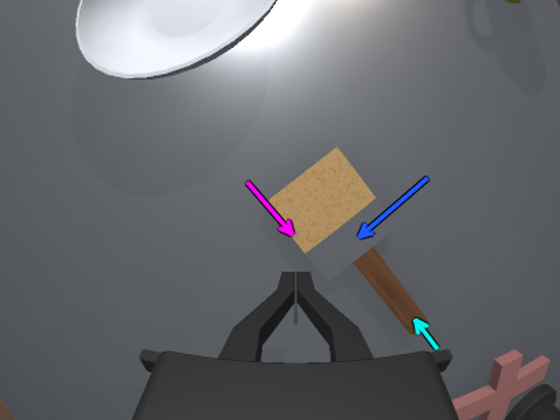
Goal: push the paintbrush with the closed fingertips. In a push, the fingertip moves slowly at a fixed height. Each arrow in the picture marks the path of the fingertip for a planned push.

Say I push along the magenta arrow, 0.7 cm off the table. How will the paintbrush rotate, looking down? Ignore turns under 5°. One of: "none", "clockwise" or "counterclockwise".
counterclockwise
